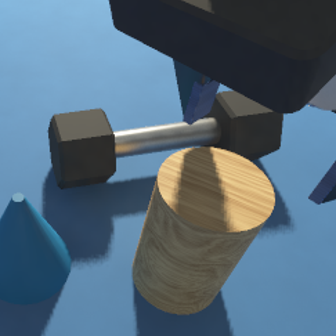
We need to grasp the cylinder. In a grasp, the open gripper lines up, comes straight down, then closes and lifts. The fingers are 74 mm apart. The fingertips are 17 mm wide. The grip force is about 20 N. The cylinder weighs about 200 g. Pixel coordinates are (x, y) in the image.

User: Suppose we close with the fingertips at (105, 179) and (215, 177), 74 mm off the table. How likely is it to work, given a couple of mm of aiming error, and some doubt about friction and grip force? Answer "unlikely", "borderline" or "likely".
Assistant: unlikely
